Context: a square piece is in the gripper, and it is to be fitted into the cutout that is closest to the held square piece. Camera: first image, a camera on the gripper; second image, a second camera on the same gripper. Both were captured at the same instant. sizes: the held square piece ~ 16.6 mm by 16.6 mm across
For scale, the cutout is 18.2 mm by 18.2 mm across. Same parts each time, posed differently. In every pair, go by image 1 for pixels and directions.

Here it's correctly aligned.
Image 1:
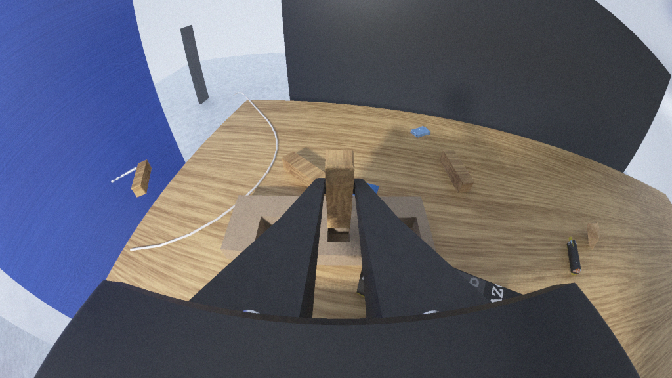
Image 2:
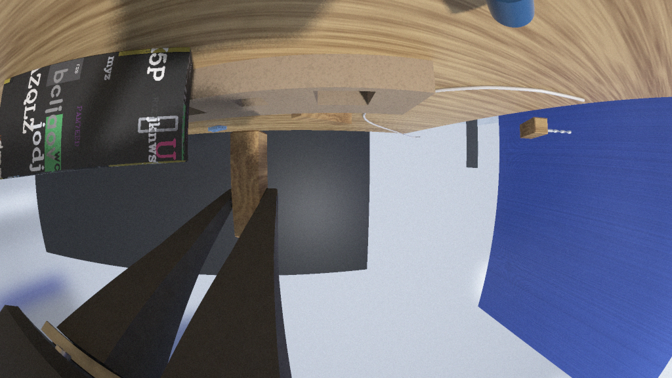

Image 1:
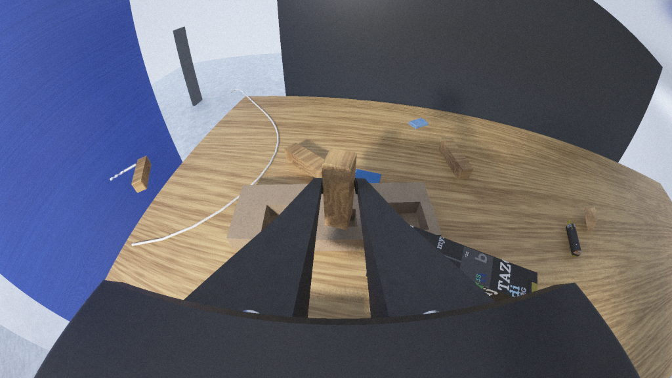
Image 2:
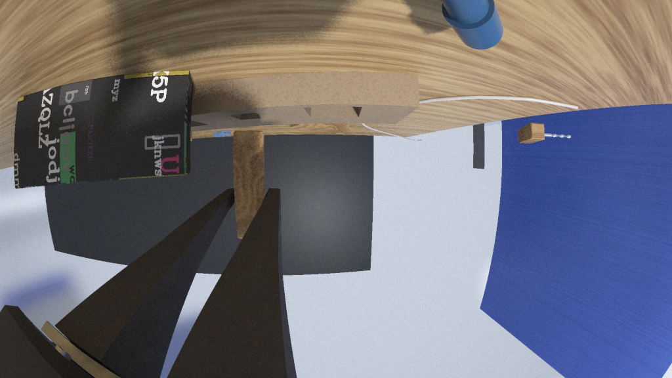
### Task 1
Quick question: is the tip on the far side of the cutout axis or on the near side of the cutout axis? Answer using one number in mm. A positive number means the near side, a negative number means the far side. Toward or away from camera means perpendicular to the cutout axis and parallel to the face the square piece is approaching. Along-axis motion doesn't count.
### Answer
10.8
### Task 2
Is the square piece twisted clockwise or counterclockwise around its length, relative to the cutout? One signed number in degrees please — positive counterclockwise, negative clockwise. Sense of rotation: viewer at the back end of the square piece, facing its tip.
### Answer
-18
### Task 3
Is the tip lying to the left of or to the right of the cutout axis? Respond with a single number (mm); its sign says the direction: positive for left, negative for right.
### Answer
5.1

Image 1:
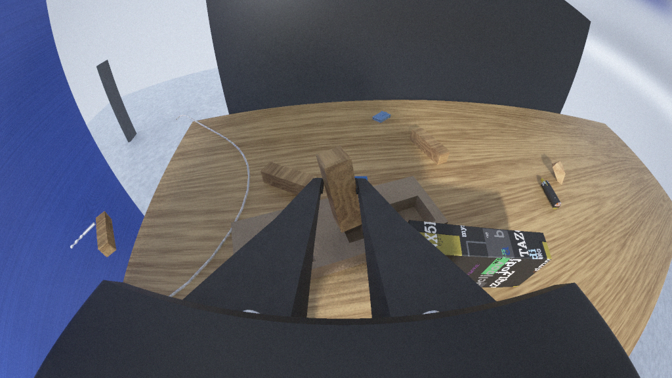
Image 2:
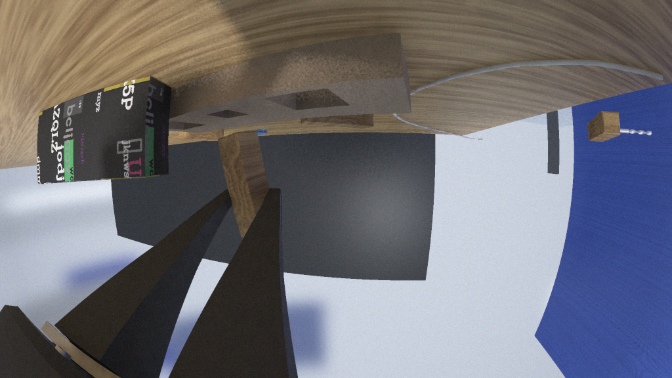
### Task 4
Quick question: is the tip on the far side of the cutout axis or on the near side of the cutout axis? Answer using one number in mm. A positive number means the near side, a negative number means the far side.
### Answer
1.2
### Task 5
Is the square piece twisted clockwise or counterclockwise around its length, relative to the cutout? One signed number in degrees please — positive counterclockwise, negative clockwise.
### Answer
2
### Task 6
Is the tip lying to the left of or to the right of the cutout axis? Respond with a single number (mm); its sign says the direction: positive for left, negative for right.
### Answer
6.9

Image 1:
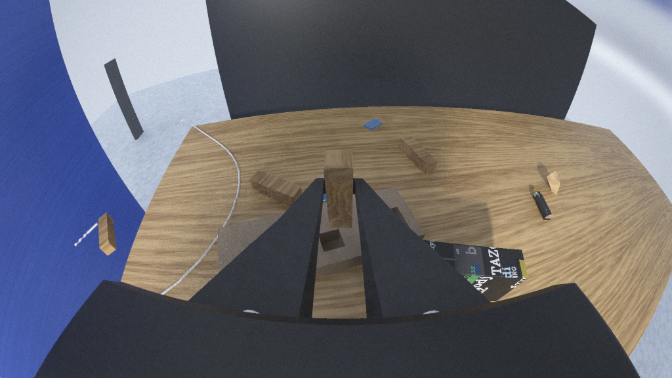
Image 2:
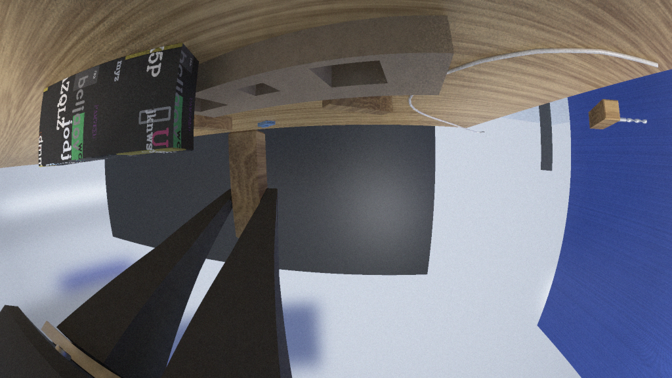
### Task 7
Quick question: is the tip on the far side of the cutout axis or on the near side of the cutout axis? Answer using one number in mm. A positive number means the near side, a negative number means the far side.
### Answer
-3.3
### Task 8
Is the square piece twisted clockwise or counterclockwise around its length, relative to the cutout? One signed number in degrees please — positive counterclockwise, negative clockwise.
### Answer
-18
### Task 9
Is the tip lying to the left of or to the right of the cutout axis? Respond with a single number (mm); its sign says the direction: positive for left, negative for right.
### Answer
-7.6

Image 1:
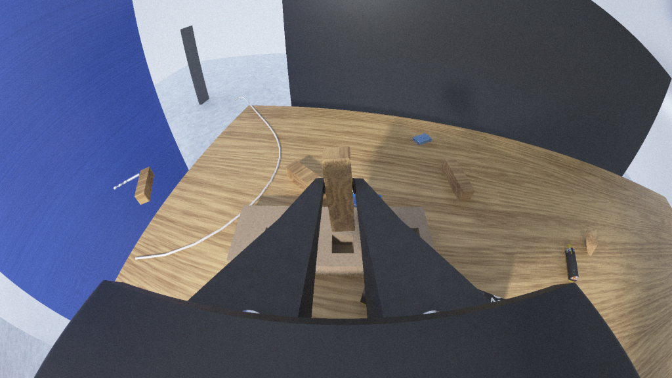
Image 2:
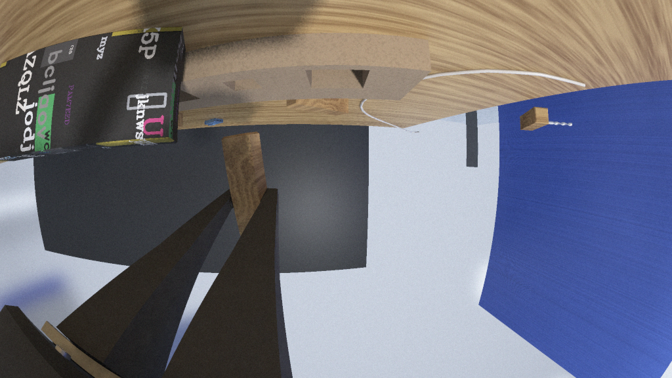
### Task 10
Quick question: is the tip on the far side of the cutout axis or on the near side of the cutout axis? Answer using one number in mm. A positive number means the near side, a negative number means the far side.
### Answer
0.3
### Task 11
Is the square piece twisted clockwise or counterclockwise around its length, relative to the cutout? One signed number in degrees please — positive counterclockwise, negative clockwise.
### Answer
0
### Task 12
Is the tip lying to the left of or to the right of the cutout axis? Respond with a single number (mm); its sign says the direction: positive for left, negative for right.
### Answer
0.0

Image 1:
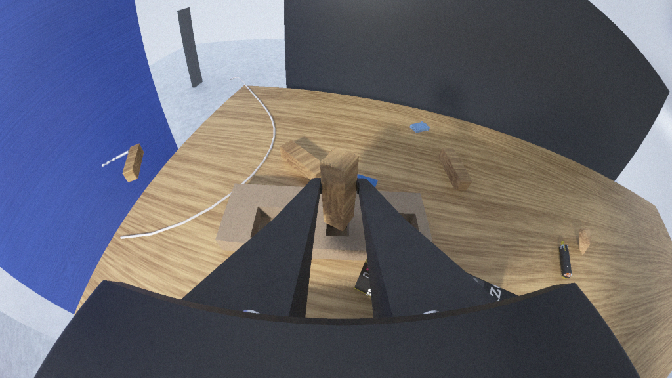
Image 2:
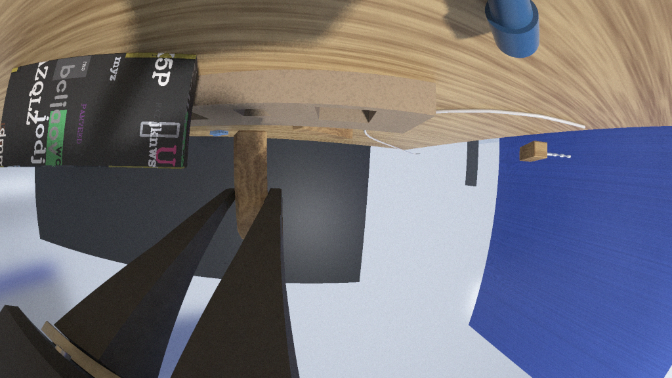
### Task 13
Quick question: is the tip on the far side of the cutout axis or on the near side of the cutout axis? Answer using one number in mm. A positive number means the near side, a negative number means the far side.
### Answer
1.7
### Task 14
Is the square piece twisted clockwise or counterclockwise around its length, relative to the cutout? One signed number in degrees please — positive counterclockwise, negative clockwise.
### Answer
-31
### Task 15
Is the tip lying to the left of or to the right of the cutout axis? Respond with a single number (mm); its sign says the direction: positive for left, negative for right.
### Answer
-0.2
